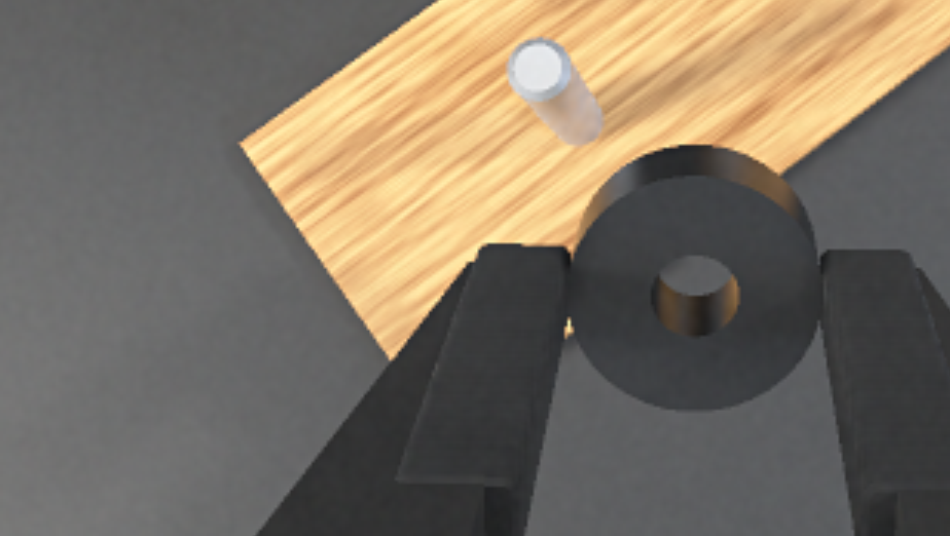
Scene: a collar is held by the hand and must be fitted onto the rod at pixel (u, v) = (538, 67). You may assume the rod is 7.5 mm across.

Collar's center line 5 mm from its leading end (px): (695, 277)
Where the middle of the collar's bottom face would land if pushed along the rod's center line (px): (698, 263)
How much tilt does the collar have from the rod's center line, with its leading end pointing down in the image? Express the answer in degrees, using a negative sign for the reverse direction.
-26
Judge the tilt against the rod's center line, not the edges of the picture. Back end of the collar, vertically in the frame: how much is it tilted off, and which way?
26°, down
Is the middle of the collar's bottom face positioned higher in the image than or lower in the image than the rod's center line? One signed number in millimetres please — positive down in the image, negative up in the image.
+22.4
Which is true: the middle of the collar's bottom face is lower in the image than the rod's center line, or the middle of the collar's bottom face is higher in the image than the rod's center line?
Lower
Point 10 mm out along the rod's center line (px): (526, 52)
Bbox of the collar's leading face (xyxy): [574, 143, 816, 366]
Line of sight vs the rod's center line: 12 degrees
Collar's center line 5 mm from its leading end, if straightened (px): (694, 255)
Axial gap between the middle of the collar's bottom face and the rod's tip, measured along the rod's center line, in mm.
Hard to tell from nearly end-on: roughly 6 to 24 mm. A side view would settle it.
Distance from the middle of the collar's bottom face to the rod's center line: 29.2 mm
